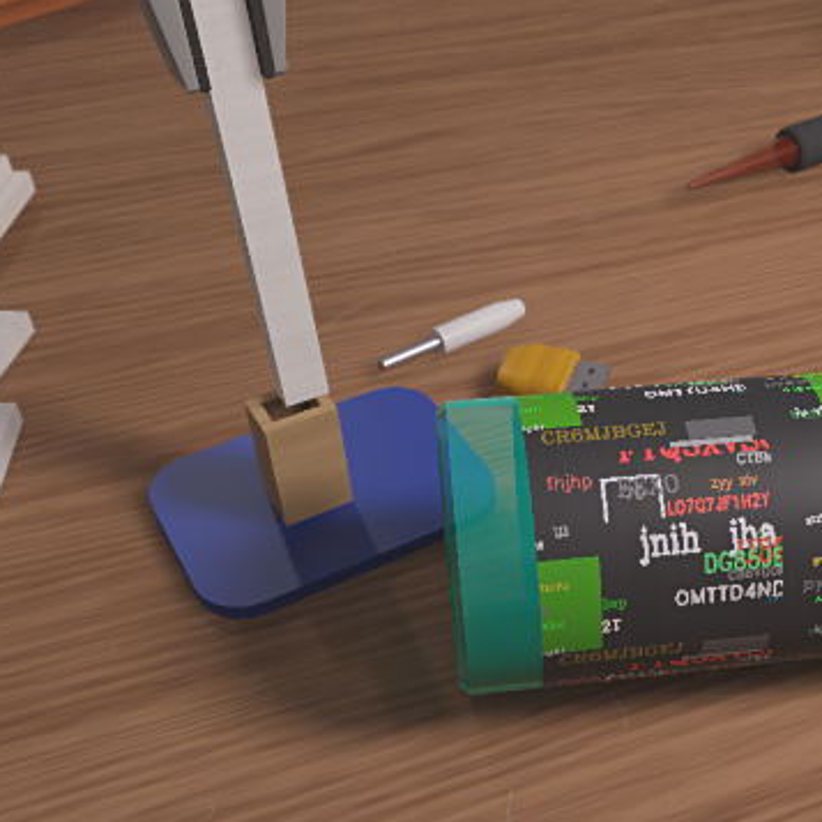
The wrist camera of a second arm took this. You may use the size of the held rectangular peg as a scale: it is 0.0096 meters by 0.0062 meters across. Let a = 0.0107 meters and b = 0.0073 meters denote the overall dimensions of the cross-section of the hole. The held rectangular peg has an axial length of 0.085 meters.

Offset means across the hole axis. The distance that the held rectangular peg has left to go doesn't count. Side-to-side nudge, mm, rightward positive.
-3.2 mm
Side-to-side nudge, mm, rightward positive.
-3.2 mm
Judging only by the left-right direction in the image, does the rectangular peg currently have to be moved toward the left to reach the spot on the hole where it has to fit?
Yes
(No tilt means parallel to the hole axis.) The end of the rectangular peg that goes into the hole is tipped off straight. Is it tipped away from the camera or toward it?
toward
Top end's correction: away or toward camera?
toward
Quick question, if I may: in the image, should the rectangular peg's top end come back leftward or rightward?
It should come back 2° rightward.
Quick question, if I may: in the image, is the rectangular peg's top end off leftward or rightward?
It is off 2° leftward.
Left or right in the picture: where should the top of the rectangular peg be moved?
Right
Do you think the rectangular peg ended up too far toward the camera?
No
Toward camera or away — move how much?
2.5 mm toward the camera.
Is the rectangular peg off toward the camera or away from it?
away
